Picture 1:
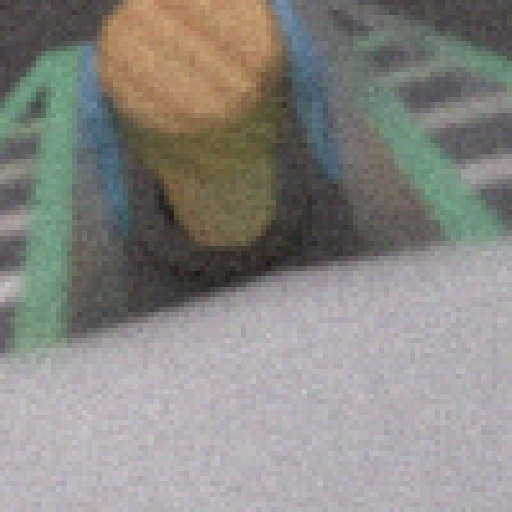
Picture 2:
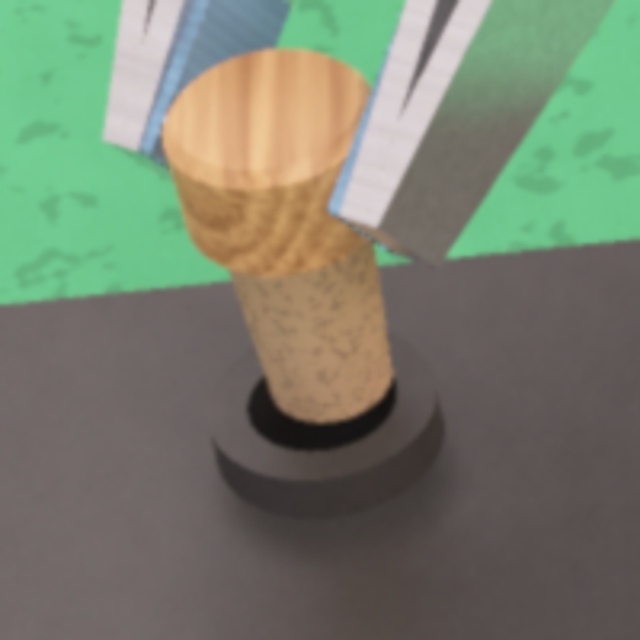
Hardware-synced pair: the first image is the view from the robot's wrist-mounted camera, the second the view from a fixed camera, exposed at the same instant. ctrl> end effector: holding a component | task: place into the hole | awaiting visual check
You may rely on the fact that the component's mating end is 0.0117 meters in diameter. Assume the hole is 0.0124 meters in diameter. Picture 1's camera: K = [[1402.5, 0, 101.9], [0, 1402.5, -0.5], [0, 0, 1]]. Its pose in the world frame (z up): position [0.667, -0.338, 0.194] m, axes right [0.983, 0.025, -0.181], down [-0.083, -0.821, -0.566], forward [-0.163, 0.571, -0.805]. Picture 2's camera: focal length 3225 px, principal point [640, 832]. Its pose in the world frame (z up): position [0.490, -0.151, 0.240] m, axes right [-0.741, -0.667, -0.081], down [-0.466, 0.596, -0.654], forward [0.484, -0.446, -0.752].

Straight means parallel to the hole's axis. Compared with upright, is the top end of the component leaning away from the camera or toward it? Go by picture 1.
away

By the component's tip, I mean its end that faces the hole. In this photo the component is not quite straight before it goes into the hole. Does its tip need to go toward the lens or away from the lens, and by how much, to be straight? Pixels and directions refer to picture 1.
Away from the lens, 2°

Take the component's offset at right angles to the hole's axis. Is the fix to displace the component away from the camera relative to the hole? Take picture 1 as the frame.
Yes
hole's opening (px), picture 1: [215, 185]
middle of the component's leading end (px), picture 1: [225, 202]
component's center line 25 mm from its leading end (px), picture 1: [191, 62]
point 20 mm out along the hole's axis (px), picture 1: [189, 83]
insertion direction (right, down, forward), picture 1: [0.18, 0.57, 0.80]
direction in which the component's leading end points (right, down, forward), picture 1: [0.18, 0.60, 0.78]
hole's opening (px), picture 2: [322, 400]
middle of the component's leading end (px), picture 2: [331, 379]
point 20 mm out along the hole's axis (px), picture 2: [281, 204]
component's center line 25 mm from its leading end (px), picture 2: [273, 136]
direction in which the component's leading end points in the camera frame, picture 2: [0.10, 0.63, 0.77]
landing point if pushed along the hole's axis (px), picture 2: [331, 381]
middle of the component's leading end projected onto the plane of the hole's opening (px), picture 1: [225, 203]
